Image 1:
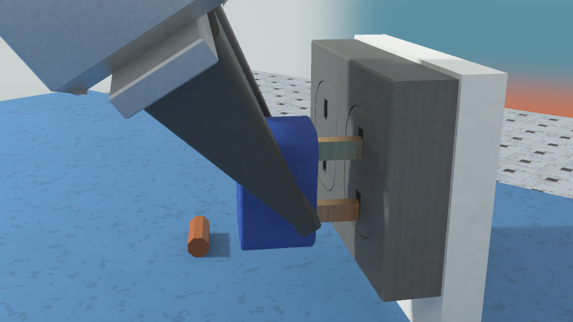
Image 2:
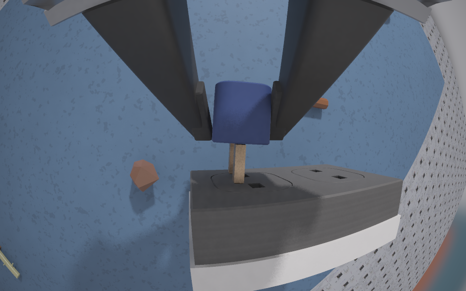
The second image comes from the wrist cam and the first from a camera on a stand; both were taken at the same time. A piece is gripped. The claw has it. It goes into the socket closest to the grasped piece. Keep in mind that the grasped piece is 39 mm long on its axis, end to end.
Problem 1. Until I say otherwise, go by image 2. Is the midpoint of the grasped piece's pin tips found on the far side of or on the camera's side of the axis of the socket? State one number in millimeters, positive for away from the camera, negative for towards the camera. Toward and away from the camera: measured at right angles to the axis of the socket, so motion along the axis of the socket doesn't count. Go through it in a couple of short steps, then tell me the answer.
Image 2: leading end at (234, 177), socket at (248, 180)
Image 1: leading end at (360, 178), socket at (359, 171)
Let g be the gap along the axis, d the offset away from image 2's camera, and s the offset to the right in image 2
s ≈ -6.6 mm
In image 2 it looks 1.2 mm out along the axis: 0.98 g + 0.22 d + 0.01 s = 1.2
In image 1 it looks 2.4 mm across the axis (down is positive): 0.83 d - 0.55 s = 2.4
Solving: g = 1.6 mm, d = -1.5 mm
So: -1.5
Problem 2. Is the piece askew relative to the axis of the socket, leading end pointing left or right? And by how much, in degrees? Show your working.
Leading end at (234, 177)
30 mm back along its center line: (238, 112)
If it were straight, that would be at (234, 112)
The difference has a component of 3.5 px right
At about 2.17 px/mm, that's 3.5 / 2.17 = 1.6 mm
Its rear end leans asin(1.6 / 30) = 3° that way, so its leading end points left
So: 3° left
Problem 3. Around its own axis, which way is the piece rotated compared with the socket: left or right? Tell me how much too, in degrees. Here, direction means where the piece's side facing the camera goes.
6° left
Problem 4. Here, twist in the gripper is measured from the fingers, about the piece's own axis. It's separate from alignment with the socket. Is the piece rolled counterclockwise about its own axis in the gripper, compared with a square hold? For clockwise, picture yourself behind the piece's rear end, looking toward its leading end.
yes
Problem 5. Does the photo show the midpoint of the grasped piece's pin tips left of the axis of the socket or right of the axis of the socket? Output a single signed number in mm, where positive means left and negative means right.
+6.6
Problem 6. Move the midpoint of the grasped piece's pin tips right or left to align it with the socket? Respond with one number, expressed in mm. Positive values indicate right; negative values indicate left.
+6.6
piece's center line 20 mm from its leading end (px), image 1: (299, 181)
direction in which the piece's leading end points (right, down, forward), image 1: [0.99, -0.04, 0.14]
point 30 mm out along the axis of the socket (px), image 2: (248, 116)
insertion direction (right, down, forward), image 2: [0.00, 1.00, 0.04]
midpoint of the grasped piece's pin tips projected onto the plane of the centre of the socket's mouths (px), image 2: (234, 180)
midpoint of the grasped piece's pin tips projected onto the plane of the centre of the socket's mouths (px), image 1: (365, 178)
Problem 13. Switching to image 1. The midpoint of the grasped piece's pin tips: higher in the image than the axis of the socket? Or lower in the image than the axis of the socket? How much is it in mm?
2.4 mm lower
